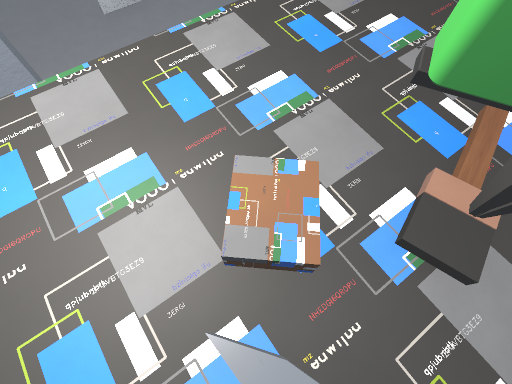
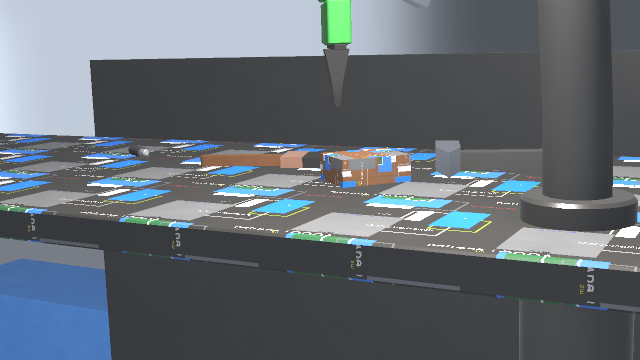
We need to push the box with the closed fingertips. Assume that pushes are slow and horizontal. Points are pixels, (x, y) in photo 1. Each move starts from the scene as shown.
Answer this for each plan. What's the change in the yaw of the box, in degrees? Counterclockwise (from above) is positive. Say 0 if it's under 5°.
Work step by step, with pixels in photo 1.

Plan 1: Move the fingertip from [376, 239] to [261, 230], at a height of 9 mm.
Center of mass: [272, 212]
Looking along the push, its line passes 13 mm left of the center of mass.
Pushing on the left turns it clockwise.
Answer: -31

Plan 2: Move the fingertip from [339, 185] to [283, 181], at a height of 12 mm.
Center of mass: [272, 212]
Looking along the push, its line passes 28 mm right of the center of mass.
Pushing on the right turns it counterclockwise.
Answer: 26

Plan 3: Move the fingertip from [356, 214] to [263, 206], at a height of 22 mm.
Center of mass: [272, 212]
Looking along the push, its line passes 1 mm right of the center of mass.
That leaves almost no lever to turn it.
Answer: 0

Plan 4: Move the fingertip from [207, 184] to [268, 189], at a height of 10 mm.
Center of mass: [272, 212]
Looking along the push, its line passes 21 mm left of the center of mass.
Pushing on the left turns it clockwise.
Answer: -28

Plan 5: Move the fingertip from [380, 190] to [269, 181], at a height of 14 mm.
Center of mass: [272, 212]
Looking along the push, its line passes 25 mm right of the center of mass.
Pushing on the right turns it counterclockwise.
Answer: 34

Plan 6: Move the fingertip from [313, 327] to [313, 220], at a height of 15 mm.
Center of mass: [272, 212]
Looking along the push, its line passes 29 mm right of the center of mass.
Pushing on the right turns it counterclockwise.
Answer: 29
